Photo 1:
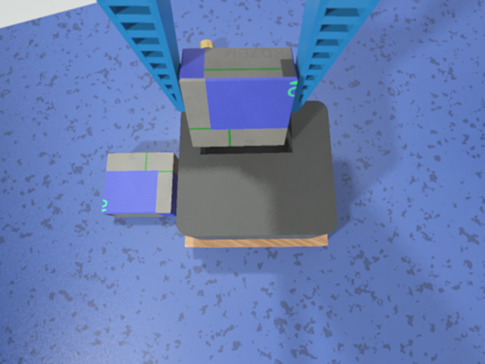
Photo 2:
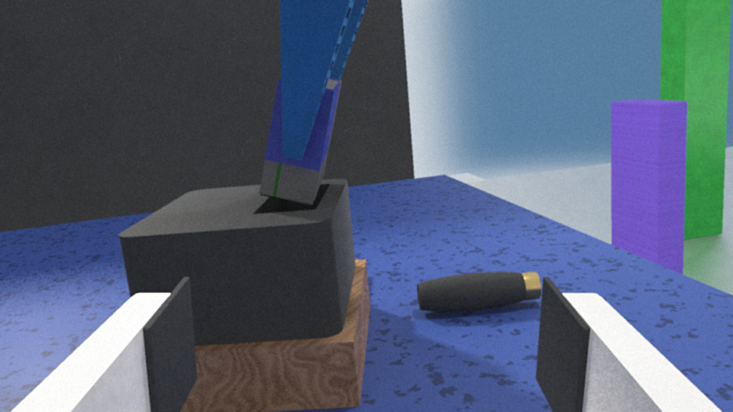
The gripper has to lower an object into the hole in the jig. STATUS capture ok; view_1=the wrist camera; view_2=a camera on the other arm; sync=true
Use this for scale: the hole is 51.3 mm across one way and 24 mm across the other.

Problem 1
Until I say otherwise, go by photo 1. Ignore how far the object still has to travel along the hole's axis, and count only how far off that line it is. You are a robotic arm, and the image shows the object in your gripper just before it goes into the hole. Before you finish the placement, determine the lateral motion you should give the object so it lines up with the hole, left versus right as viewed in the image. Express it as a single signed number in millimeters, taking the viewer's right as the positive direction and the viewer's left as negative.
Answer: +4 mm
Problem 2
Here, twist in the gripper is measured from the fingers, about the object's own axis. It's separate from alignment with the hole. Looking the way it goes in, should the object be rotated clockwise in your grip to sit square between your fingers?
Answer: Yes
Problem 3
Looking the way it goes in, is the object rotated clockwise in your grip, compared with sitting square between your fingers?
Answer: No
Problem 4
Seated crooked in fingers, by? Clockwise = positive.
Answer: -2°
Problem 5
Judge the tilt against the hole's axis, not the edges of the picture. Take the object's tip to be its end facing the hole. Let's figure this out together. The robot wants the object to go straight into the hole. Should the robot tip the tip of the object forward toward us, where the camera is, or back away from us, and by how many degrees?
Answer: Back away from us, 17 degrees.
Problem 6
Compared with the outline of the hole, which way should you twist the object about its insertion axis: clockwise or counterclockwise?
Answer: Twist it clockwise.
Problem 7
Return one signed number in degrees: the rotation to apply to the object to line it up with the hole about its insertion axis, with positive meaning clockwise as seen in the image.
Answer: 2
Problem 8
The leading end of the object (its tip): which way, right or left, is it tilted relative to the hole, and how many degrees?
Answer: Left, 4°
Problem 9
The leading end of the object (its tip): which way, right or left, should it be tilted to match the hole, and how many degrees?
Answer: Right, 4°
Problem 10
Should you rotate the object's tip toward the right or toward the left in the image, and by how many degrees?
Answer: Toward the right, 4°
